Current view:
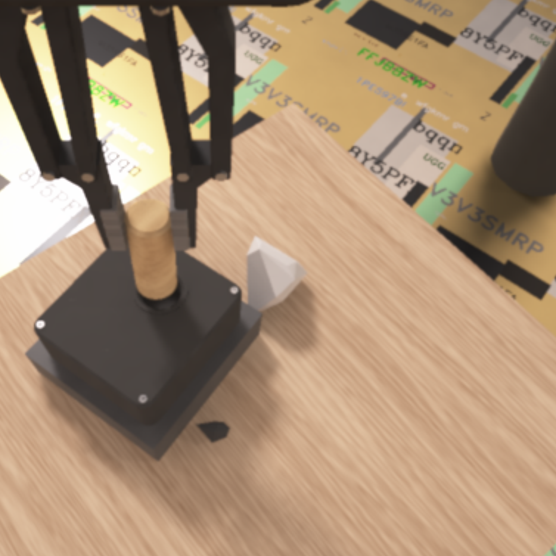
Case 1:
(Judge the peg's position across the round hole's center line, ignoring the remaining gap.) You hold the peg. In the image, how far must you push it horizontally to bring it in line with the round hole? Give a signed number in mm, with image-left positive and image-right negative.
-1.4 mm
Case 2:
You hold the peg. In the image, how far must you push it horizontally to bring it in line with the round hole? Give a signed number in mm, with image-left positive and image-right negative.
-1.4 mm
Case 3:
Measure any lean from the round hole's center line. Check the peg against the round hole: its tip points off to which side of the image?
Left
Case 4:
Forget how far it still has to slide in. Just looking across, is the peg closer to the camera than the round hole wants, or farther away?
closer
